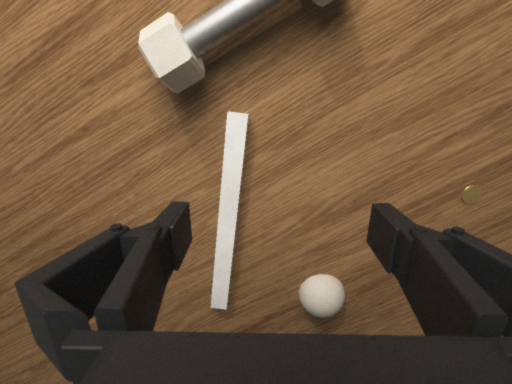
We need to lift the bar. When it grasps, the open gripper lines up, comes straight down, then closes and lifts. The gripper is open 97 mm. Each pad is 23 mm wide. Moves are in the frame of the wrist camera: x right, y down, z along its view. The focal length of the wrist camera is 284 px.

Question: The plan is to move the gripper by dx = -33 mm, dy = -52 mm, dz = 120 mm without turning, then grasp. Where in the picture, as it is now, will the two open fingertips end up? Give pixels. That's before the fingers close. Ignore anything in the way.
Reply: [185, 154] and [285, 155]

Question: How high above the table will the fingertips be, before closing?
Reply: 6 mm

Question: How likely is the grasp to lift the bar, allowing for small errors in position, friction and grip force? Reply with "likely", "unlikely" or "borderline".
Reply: likely
